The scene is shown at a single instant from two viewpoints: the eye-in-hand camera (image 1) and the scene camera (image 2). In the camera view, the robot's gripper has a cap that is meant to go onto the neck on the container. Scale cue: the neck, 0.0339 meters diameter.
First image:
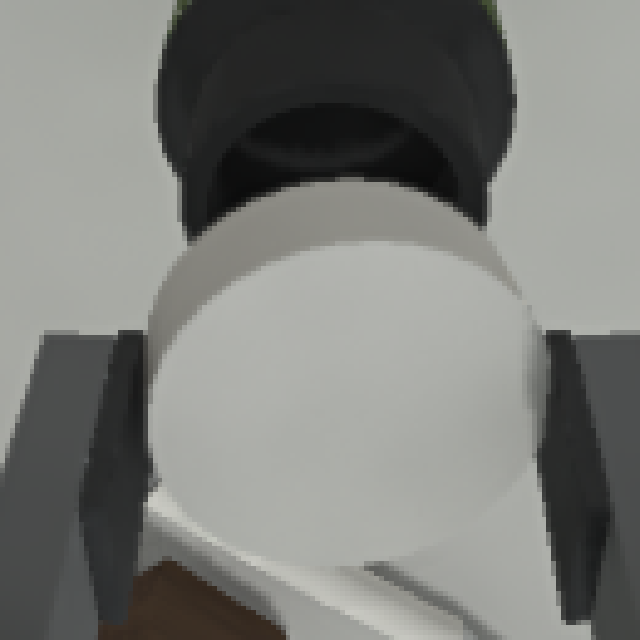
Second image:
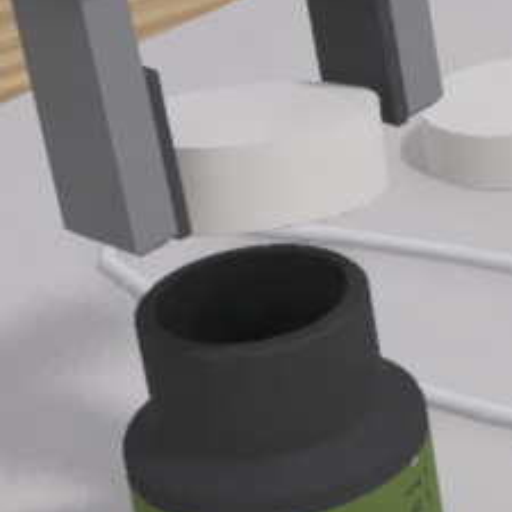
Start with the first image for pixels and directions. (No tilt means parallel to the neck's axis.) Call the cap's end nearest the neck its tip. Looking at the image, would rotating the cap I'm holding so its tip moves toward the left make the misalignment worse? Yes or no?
Yes
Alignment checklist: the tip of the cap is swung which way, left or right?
left
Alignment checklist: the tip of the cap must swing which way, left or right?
right
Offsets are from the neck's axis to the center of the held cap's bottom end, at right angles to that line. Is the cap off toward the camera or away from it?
away
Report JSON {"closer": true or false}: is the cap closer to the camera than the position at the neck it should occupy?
{"closer": false}
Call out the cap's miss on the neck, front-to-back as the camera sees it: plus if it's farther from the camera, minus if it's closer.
+4.5 mm
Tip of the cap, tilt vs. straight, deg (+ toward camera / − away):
-7°
